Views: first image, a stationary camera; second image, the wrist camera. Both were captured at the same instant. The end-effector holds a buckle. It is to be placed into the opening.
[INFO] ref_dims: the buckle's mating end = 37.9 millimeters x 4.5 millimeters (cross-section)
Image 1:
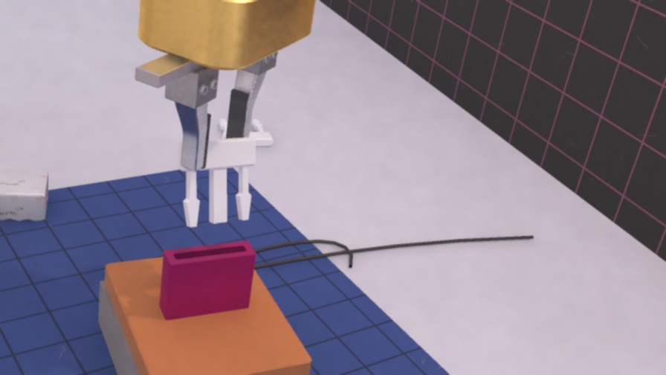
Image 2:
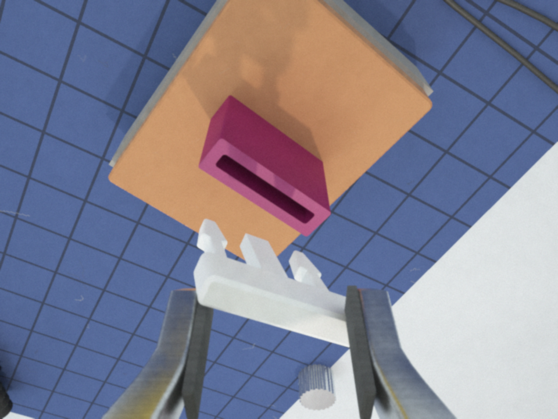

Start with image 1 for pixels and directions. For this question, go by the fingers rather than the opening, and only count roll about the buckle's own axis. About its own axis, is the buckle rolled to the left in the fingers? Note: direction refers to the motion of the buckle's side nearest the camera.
yes
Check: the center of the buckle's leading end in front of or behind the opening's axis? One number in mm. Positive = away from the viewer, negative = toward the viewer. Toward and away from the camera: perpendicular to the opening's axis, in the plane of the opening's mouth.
-6
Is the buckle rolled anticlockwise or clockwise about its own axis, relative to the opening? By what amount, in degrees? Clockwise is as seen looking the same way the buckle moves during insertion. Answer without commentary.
anticlockwise, 11°
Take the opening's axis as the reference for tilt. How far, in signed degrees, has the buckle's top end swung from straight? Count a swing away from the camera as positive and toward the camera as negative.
+19°
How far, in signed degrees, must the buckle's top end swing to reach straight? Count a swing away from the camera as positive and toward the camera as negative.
-19°
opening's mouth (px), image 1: (210, 252)
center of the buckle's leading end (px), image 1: (218, 222)
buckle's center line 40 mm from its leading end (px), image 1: (217, 144)
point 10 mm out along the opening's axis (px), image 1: (212, 236)
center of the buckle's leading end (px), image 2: (253, 243)
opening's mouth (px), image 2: (266, 190)
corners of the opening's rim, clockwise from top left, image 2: (224, 153), (315, 214), (305, 224), (214, 165)
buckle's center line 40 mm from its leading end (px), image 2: (286, 311)
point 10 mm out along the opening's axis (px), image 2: (266, 207)
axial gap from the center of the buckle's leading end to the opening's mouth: 22 mm
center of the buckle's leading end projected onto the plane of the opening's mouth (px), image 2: (256, 202)
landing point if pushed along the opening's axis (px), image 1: (214, 258)
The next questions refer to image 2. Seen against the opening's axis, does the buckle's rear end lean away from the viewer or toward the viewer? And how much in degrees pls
toward, 16°
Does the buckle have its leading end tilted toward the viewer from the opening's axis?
no
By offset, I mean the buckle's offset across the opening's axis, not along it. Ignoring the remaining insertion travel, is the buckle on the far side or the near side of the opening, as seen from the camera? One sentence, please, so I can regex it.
It is on the far side.
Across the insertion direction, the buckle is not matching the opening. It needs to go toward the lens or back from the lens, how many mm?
Toward the lens, 5 mm.
